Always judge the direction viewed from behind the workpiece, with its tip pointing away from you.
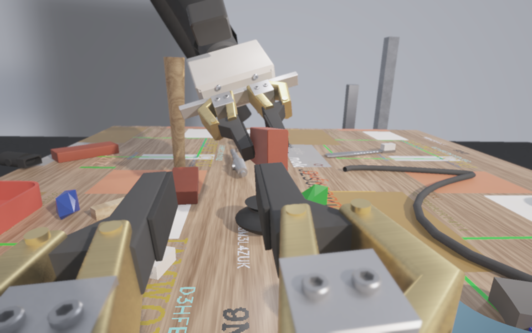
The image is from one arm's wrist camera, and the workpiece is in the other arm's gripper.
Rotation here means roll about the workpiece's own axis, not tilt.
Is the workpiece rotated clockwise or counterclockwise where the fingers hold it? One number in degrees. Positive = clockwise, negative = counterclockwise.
-17
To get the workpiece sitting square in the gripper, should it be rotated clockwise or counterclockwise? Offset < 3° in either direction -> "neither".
clockwise
